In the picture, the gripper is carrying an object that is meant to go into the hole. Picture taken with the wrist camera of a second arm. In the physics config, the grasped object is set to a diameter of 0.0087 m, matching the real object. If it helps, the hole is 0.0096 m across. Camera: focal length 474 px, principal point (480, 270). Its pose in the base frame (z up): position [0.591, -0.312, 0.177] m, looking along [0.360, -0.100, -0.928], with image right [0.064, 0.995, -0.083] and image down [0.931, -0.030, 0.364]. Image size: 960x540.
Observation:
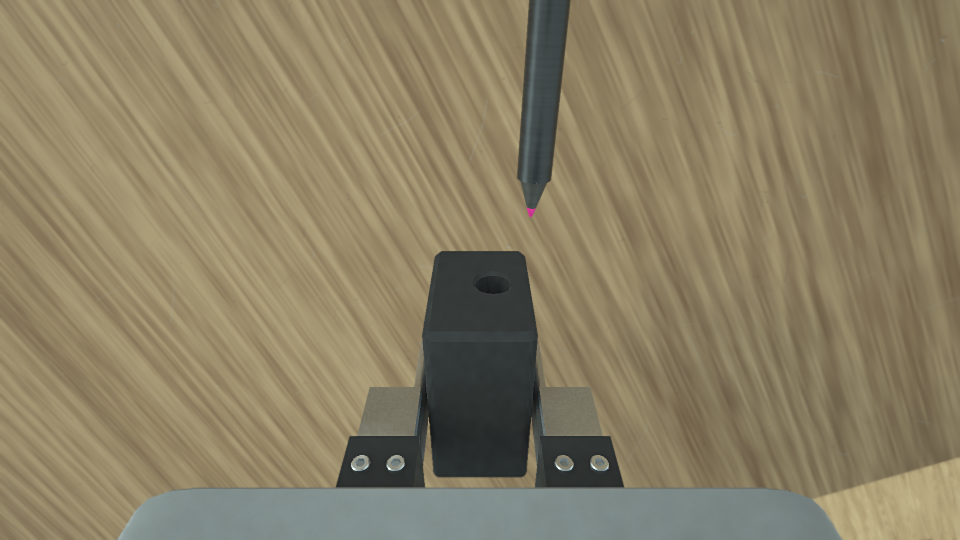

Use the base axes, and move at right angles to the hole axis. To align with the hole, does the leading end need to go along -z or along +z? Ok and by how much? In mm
3.6 mm +z
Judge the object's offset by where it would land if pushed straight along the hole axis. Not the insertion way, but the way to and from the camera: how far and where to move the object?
3.5 mm closer to the camera
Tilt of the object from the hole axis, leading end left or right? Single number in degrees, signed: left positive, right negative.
+1.4
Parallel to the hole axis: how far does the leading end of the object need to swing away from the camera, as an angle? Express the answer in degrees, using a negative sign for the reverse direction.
+0.6
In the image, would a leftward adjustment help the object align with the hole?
Yes
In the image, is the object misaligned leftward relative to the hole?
No
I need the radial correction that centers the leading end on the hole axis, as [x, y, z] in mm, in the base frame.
[-0.1, -9.4, 3.6]
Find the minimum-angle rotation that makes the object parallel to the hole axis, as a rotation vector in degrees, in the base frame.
[0, 1, 1]
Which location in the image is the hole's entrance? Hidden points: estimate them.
(493, 282)
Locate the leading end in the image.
(530, 216)
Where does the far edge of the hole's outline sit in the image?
(493, 273)
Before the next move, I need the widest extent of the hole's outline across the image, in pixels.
34
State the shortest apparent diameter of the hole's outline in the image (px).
19
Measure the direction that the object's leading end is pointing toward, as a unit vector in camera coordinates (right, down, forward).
[-0.03, 0.86, 0.52]
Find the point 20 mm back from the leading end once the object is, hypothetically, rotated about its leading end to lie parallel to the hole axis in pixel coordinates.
(535, 140)
